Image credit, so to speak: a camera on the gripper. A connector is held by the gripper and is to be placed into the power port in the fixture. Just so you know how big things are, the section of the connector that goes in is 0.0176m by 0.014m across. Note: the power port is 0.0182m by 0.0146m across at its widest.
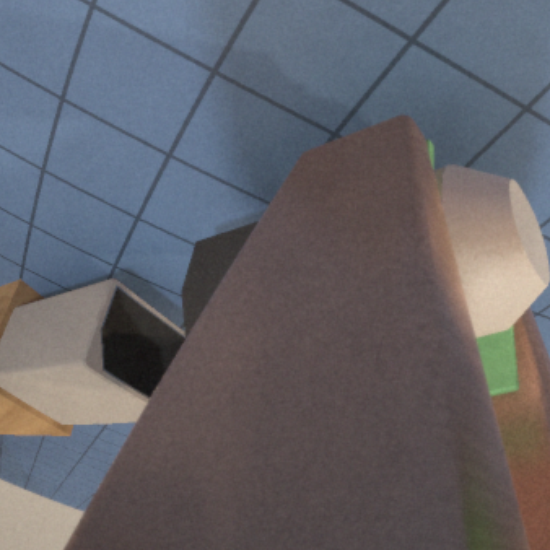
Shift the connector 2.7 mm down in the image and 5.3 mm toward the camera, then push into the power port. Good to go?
No. That move goes the wrong way. Shift the connector 2.7 mm down in the image and 5.3 mm away from the camera. Then push it straight in.
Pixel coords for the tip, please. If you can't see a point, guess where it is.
(224, 315)
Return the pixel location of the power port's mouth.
(143, 350)
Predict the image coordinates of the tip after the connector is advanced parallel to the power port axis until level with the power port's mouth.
(116, 339)
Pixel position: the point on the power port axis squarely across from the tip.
(251, 328)
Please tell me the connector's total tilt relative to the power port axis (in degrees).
1°
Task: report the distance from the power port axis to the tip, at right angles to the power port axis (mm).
5.9 mm
